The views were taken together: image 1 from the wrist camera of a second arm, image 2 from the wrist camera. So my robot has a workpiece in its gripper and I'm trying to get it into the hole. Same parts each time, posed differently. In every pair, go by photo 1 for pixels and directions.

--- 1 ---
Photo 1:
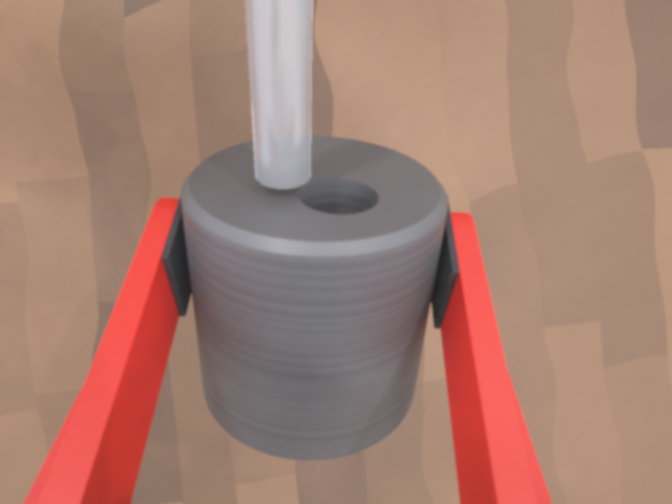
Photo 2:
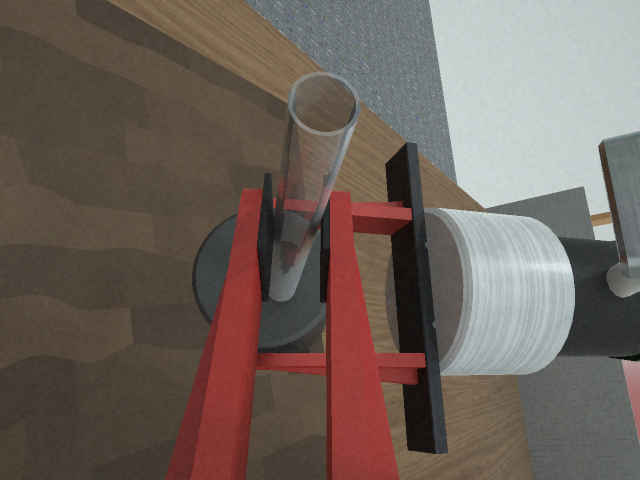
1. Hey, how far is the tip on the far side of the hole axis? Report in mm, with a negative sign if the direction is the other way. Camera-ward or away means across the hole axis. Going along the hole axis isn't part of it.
1.5
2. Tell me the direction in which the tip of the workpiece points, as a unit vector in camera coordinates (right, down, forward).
[-0.04, 0.79, 0.61]
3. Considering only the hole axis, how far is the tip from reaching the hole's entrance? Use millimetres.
3.2 mm

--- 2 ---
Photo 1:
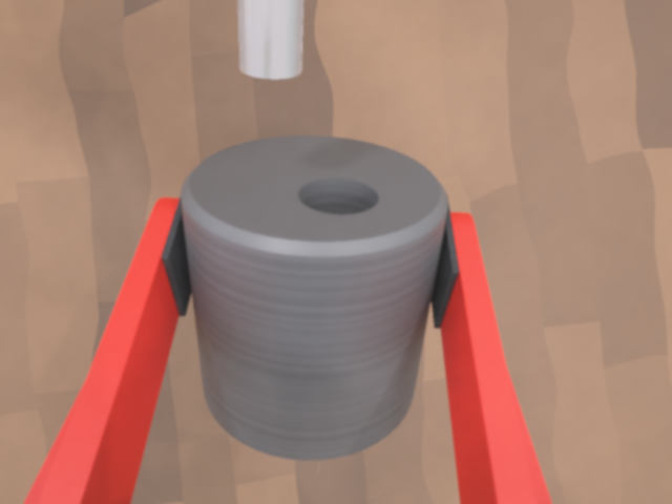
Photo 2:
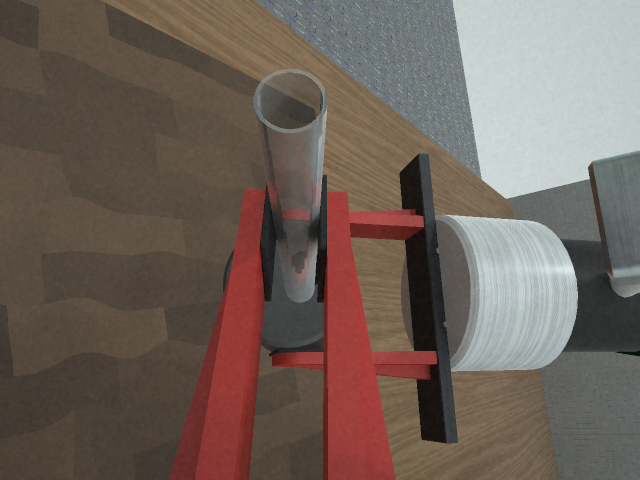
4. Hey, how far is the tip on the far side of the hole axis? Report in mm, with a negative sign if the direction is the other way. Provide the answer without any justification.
2.0
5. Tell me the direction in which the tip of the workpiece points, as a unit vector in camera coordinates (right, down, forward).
[-0.07, 0.82, 0.57]
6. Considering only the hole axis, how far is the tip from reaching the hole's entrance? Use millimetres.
22.5 mm

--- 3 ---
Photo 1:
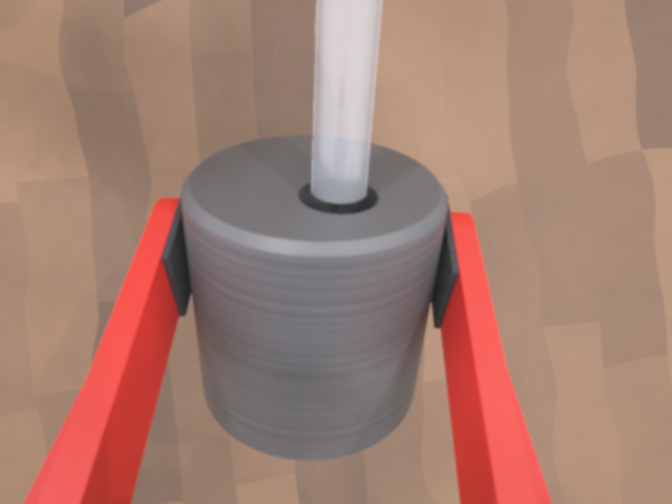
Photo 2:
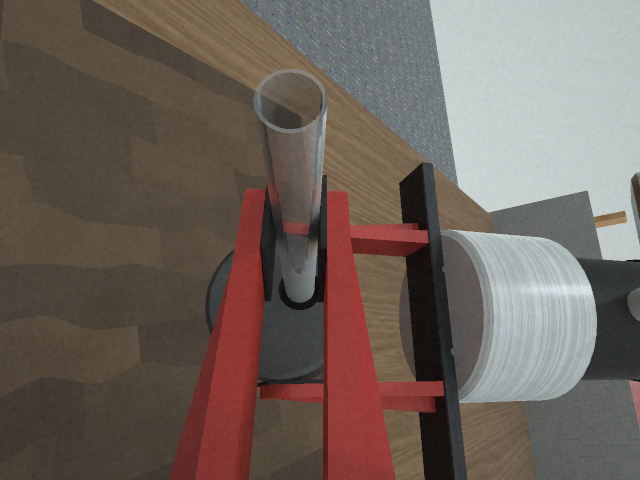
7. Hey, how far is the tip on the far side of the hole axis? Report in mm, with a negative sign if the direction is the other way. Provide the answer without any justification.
0.0
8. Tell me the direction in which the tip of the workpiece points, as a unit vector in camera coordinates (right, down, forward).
[-0.05, 0.84, 0.53]
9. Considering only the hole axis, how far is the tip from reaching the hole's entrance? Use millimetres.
0.9 mm

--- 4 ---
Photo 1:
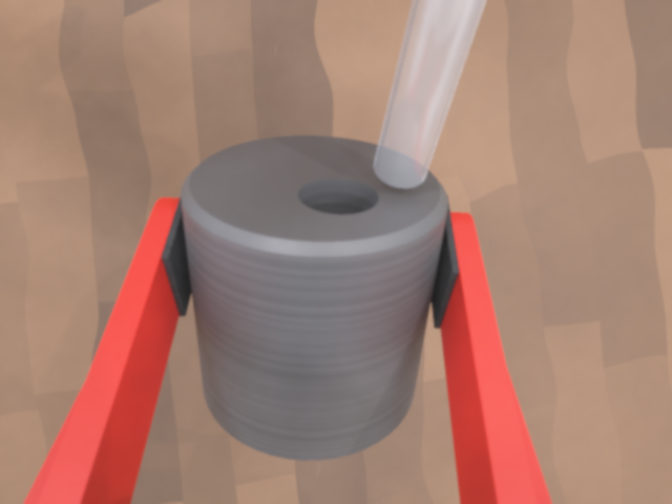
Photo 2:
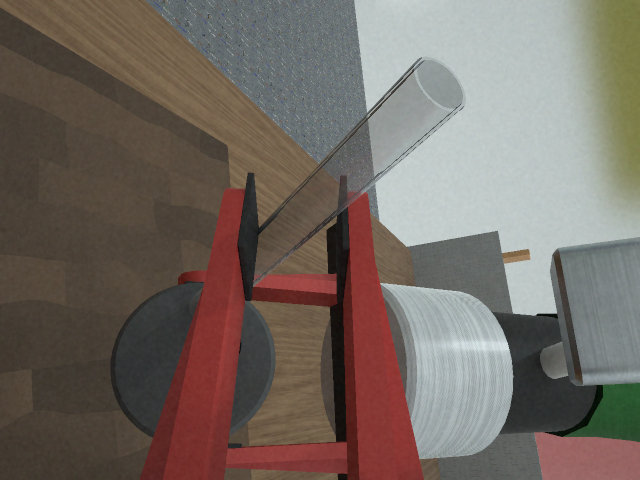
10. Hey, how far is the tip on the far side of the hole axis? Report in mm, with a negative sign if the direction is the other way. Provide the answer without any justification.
5.6
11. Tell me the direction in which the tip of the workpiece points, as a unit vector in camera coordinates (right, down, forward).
[-0.13, 0.62, 0.78]
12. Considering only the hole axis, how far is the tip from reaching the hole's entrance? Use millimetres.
4.0 mm
